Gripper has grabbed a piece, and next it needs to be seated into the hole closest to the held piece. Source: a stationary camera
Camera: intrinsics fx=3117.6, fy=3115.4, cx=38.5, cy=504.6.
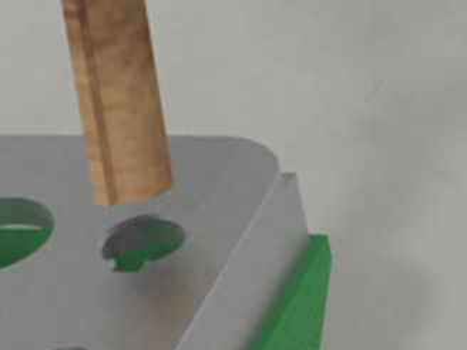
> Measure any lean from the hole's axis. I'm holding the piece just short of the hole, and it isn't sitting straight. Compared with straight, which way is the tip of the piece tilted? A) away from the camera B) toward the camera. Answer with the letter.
B
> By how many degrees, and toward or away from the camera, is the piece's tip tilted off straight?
9 degrees, toward the camera.
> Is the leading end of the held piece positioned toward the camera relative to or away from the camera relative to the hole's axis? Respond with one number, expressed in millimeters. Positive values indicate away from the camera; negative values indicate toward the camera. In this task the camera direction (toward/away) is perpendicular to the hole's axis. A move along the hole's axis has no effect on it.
2.8
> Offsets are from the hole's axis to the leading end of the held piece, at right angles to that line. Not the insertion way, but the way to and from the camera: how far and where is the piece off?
2.8 mm too far from the camera
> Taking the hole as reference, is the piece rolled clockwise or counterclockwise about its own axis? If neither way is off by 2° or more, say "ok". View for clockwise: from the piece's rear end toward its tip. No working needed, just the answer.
Clockwise
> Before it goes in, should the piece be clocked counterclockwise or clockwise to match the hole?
counterclockwise
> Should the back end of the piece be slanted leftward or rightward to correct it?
It should be slanted leftward.
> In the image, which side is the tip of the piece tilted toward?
Left
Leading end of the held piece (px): (136, 187)
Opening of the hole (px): (142, 239)
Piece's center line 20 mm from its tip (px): (121, 95)
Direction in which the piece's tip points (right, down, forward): [0.16, 0.88, 0.44]
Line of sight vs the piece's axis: 69°
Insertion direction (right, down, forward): [0.23, 0.79, 0.57]
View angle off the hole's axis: 59°
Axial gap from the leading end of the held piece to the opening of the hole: 10.4 mm
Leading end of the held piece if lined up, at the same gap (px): (132, 196)
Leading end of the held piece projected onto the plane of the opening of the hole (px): (147, 230)
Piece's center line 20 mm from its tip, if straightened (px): (115, 103)
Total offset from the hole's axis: 3.1 mm
